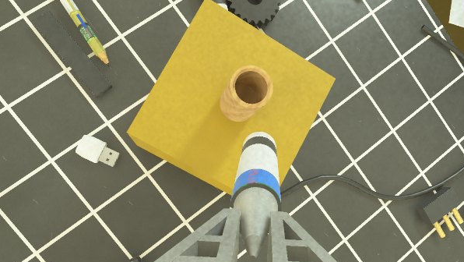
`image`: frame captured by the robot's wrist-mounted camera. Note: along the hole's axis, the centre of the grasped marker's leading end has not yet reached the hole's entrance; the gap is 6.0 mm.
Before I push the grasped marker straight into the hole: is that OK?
Not yet. Tilt the grasped marker's top 12° to the right and 19° toward the top of the picture, pivoting on its leading end. Move the grasped marker 3 mm to the left and 34 mm toward the top of the picture. Then slide it straight in.
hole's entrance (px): (251, 86)
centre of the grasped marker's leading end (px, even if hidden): (259, 147)
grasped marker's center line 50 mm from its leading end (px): (257, 175)
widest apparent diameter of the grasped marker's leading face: 29 px
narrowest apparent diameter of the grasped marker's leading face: 28 px
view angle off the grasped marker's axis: 14°
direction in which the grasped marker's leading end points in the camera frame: [-0.04, -0.29, 0.96]
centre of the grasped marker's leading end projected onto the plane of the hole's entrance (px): (257, 148)
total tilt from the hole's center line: 22°
